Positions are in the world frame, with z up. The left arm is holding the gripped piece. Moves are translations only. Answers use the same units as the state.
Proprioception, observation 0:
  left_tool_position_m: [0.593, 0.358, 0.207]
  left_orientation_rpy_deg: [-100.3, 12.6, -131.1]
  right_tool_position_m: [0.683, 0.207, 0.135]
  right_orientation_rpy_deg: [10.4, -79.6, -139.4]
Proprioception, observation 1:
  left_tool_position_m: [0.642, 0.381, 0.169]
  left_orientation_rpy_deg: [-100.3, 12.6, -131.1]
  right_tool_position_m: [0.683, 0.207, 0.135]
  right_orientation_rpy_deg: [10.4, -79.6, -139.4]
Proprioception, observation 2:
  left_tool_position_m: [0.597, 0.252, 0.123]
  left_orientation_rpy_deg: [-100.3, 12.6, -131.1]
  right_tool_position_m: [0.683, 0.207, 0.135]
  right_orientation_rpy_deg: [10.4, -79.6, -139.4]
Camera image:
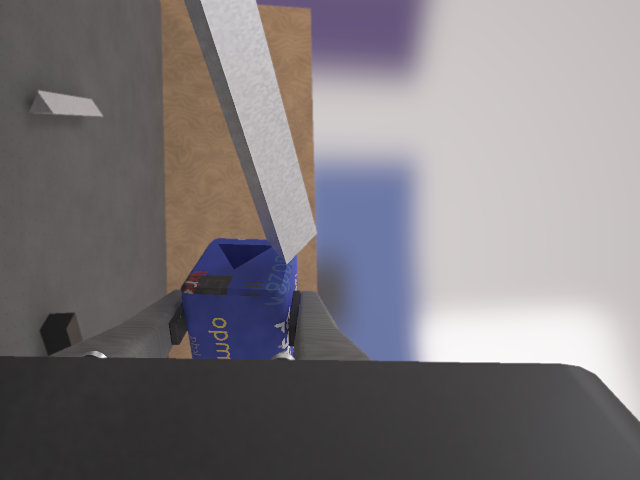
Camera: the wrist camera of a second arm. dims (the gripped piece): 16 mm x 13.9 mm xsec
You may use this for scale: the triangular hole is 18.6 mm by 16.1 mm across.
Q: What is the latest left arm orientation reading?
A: [-100.3, 12.6, -131.1]
